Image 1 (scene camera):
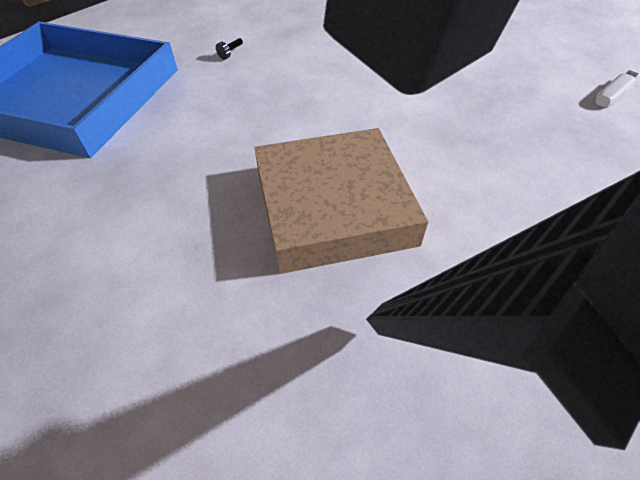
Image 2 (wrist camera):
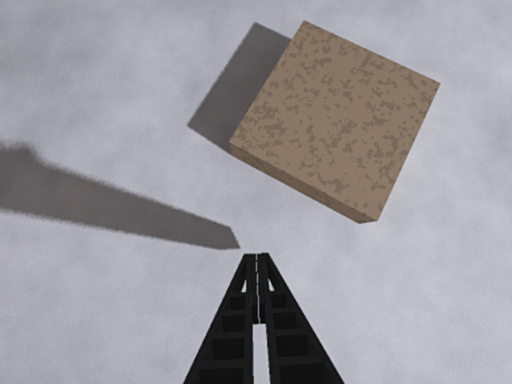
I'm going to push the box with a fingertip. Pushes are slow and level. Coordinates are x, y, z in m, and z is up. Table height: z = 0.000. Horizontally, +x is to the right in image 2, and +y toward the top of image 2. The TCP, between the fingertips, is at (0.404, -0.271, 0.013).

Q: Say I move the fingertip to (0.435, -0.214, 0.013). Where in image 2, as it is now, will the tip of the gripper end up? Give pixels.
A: (313, 151)

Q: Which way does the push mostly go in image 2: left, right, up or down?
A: up

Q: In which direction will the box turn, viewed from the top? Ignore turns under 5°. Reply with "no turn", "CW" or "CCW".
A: no turn
